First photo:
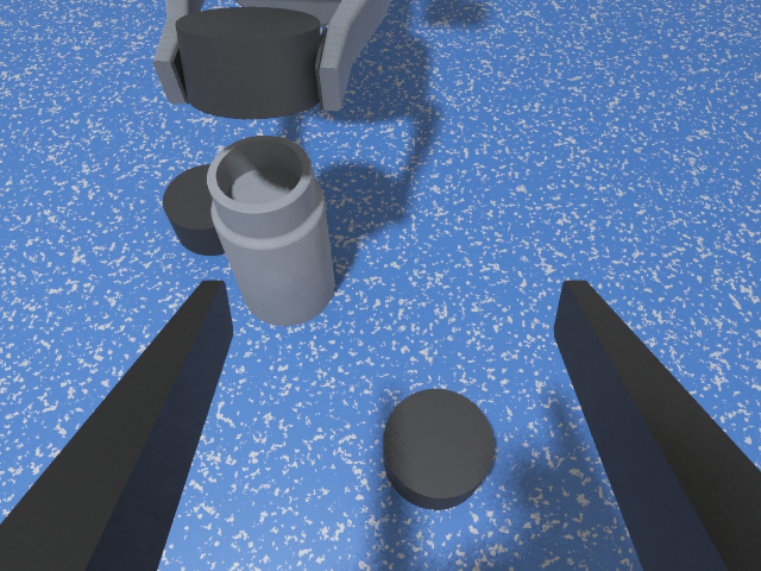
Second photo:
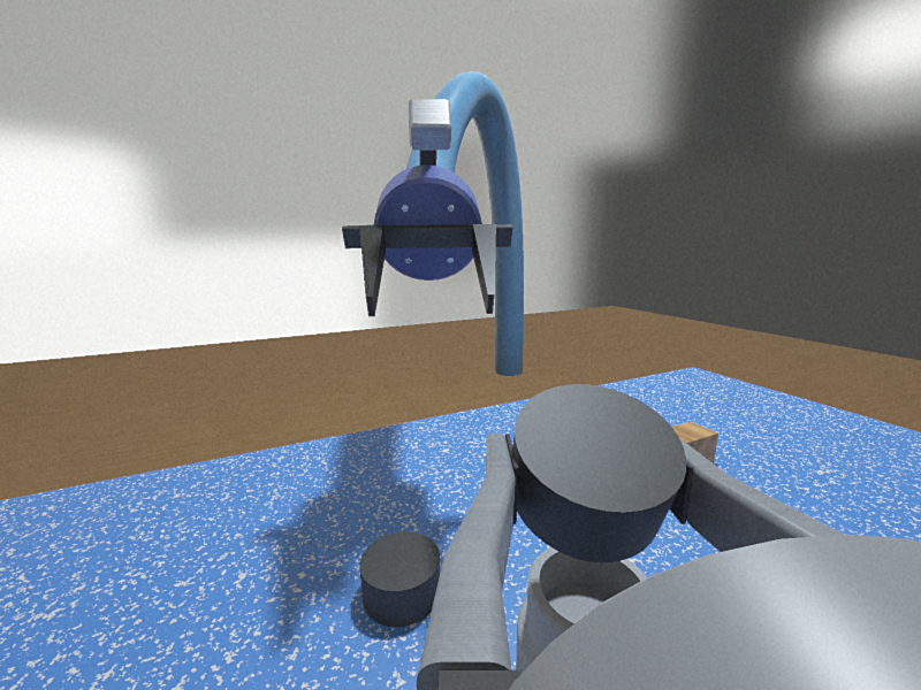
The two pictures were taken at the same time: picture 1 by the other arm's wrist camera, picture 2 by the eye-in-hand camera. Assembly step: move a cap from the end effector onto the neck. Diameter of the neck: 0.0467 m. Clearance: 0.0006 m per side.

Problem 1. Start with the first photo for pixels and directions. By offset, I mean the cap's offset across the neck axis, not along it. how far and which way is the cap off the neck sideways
6.0 mm right
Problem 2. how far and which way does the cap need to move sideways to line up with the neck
6.0 mm left
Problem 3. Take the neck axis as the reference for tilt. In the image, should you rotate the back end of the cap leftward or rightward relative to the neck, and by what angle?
Leftward, 7°
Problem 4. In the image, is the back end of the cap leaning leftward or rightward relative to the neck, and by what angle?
Rightward, 7°
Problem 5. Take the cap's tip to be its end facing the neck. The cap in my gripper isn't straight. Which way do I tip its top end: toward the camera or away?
Toward the camera.
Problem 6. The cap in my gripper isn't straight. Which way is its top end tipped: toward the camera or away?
Away from the camera.
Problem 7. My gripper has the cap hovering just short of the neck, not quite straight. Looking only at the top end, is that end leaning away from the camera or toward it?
Away from the camera.
